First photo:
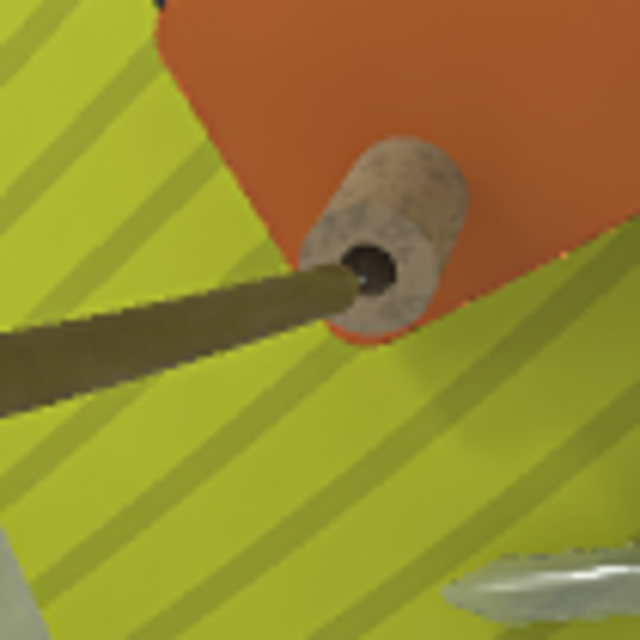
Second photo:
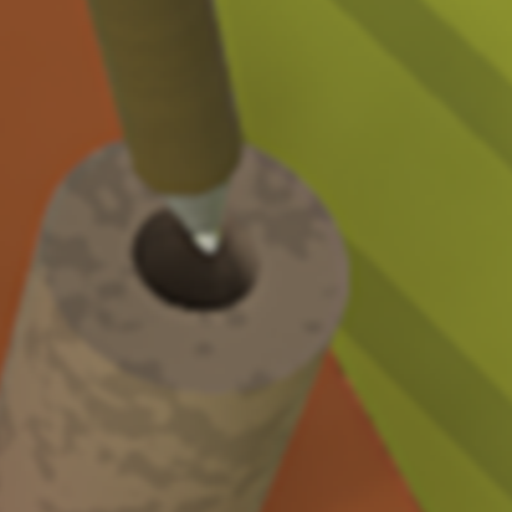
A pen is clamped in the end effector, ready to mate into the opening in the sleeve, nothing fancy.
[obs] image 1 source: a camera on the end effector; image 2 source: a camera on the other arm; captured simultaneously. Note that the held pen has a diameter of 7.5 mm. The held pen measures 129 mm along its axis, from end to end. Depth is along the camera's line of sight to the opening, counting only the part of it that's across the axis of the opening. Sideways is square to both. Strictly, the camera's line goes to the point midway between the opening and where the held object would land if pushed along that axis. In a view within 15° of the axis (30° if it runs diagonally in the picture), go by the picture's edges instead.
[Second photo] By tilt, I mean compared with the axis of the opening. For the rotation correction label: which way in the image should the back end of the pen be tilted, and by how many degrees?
Right, 16°

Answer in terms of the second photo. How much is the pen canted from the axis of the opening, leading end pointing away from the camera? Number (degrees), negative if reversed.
9

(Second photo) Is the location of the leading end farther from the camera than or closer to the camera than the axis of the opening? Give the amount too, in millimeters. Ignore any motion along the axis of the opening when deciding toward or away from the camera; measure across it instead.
0.5 mm closer
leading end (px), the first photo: x=359, y=280
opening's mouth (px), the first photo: x=367, y=270
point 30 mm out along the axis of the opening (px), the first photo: x=320, y=356
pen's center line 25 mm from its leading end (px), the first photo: x=305, y=296
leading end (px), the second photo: x=210, y=245
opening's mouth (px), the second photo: x=195, y=257
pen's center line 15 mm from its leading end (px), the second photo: x=181, y=127
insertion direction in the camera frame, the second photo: [-0.23, 0.63, 0.74]
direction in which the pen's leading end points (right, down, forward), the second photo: [0.08, 0.58, 0.81]
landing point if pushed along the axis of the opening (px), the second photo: x=203, y=266
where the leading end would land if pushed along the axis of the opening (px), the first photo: x=363, y=273

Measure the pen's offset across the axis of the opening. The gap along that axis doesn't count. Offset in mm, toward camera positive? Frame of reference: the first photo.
-0.8 mm

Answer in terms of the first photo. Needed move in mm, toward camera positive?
0.8 mm
